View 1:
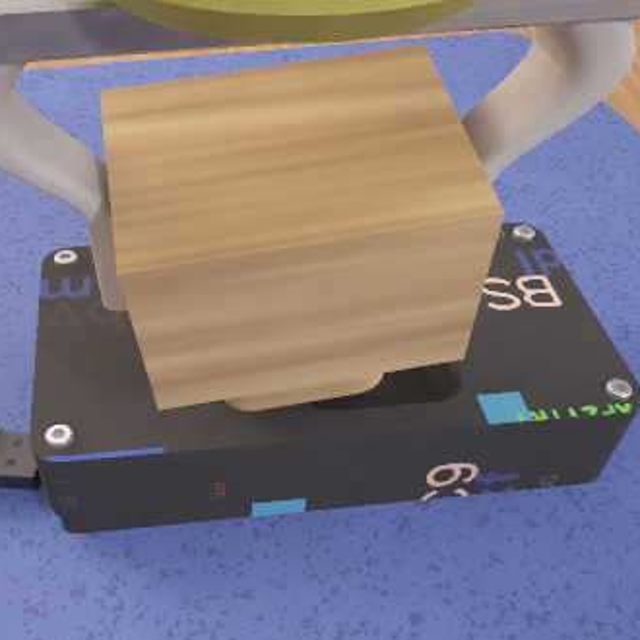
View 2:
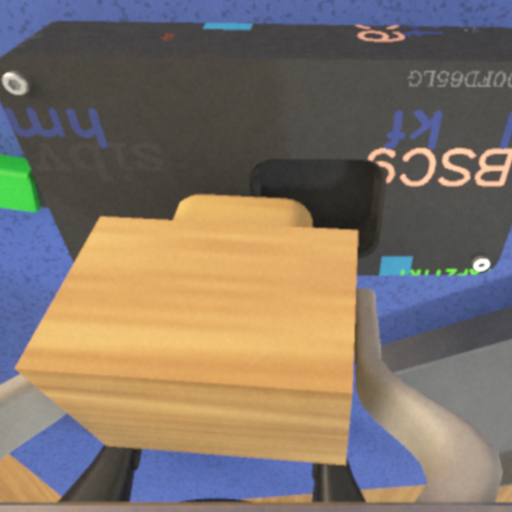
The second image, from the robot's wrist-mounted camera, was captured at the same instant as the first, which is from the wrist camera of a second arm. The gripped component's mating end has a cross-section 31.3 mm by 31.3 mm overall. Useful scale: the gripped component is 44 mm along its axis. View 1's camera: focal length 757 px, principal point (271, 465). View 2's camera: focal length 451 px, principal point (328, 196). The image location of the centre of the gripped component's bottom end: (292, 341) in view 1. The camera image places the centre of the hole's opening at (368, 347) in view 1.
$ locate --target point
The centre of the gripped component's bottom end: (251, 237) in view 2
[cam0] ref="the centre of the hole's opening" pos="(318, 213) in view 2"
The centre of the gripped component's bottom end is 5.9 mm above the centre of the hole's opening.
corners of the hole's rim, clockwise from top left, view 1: (280, 303), (421, 294), (465, 396), (305, 409)
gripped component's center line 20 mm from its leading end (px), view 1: (289, 267)
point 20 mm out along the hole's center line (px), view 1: (382, 267)
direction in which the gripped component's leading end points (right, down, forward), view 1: [0.04, 0.50, 0.86]
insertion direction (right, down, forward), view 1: [-0.04, 0.63, 0.77]
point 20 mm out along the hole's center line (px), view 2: (319, 270)
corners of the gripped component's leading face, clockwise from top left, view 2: (179, 193), (308, 199), (311, 274), (205, 268)
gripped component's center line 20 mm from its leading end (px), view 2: (234, 308)
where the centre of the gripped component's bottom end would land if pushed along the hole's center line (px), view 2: (253, 222)
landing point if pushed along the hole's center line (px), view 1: (290, 363)

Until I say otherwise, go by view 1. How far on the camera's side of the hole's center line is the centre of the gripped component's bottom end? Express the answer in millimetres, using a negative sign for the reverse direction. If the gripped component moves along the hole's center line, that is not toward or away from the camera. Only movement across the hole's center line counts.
7.5

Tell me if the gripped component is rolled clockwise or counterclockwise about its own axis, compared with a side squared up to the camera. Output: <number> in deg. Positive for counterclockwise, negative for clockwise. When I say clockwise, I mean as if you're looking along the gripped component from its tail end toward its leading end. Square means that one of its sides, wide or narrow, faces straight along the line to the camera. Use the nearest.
9.2

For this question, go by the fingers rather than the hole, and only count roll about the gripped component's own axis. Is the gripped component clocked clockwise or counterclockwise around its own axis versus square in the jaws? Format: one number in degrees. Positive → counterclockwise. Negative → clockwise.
0.2

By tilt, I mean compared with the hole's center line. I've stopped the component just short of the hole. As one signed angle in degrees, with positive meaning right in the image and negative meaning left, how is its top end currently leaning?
-3.3°

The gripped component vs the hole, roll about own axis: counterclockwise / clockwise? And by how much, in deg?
1.4 degrees counterclockwise

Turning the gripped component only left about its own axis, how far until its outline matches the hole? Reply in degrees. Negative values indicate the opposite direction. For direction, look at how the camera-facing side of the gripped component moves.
1.4

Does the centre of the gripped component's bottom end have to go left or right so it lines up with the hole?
right

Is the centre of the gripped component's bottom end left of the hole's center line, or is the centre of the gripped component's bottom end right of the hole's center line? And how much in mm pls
15.3 mm left

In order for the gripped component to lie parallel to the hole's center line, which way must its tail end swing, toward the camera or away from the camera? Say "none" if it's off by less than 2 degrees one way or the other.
away

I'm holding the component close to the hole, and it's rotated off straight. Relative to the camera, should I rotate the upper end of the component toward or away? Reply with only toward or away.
away
